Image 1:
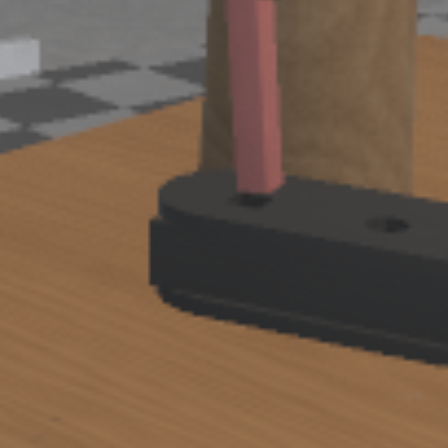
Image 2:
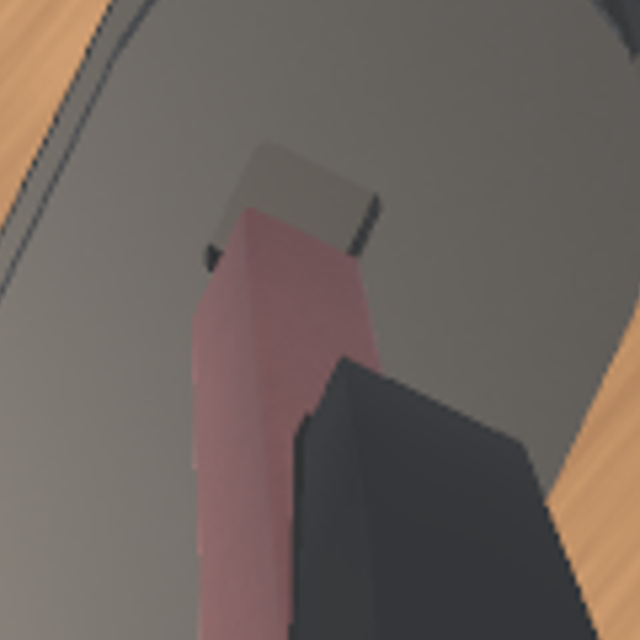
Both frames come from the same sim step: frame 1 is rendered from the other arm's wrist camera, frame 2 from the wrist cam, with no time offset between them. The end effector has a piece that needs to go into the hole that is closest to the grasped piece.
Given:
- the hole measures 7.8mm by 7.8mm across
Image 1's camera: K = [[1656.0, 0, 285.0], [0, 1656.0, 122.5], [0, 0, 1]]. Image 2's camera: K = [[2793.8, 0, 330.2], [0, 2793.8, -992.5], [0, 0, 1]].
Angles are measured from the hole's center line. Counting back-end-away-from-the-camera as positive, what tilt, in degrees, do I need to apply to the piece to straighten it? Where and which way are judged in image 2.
5 degrees
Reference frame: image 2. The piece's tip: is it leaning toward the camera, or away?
away
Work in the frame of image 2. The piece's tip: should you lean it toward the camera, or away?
toward
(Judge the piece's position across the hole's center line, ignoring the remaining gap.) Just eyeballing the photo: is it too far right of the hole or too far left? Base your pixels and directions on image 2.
It's too far left.
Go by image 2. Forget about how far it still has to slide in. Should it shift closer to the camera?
Yes
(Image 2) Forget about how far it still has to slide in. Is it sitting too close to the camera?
No
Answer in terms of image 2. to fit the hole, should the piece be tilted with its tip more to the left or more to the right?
right
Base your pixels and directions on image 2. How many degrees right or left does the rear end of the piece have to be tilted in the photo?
2° left.
